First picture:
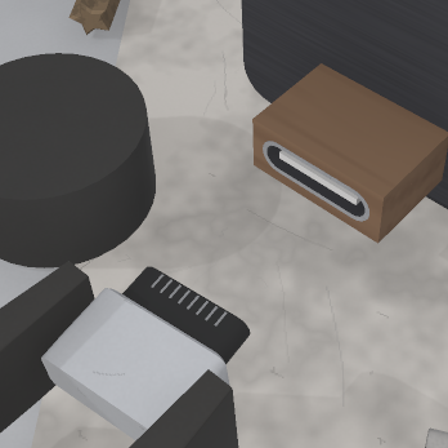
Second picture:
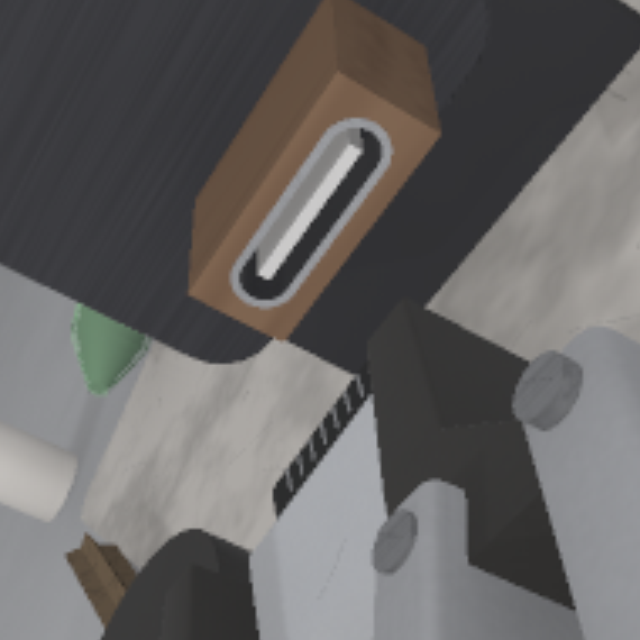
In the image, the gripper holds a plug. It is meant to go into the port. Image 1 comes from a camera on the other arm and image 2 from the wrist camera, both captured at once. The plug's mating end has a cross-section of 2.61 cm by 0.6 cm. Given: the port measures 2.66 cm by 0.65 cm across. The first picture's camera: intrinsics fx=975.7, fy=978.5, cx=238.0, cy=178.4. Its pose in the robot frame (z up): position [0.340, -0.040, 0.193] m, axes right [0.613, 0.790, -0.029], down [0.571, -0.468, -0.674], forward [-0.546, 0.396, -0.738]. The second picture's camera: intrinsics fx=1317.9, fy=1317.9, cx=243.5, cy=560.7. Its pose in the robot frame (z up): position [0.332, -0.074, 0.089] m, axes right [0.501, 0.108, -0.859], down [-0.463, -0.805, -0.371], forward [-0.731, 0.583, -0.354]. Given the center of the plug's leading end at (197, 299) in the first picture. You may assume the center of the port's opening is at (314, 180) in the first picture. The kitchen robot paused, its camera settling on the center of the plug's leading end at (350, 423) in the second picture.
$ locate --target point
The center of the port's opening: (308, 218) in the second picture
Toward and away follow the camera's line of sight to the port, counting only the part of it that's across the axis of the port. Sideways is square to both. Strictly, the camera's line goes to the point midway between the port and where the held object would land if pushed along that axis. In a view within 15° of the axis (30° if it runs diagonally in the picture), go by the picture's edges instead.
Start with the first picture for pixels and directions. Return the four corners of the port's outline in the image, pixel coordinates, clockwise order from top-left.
(267, 141), (365, 200), (363, 221), (267, 161)

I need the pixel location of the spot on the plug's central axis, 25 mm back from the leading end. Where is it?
(114, 396)

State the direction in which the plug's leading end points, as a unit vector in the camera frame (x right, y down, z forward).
[0.59, -0.65, 0.48]

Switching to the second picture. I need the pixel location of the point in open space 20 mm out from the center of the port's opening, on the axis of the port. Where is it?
(311, 312)

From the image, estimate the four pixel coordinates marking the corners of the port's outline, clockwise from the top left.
(346, 118), (392, 146), (274, 306), (230, 284)

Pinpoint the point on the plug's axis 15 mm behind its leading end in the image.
(374, 516)

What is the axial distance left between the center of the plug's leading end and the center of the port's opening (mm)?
36.2 mm

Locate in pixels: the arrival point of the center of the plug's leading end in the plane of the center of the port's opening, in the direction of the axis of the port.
(338, 236)

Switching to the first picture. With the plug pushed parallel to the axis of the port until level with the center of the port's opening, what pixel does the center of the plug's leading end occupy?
(313, 194)

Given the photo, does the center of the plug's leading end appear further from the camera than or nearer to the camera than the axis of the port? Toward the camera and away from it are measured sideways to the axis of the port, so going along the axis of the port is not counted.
further

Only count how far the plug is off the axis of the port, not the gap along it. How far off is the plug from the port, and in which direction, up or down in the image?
2.1 mm down
